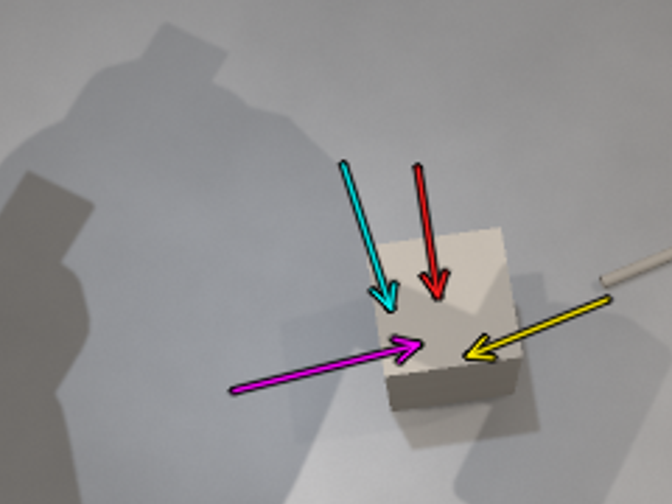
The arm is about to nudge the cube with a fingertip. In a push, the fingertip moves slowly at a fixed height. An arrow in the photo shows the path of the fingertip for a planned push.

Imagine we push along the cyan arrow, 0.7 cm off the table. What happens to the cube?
It slides, and turns counterclockwise by about 45° (seen from above).
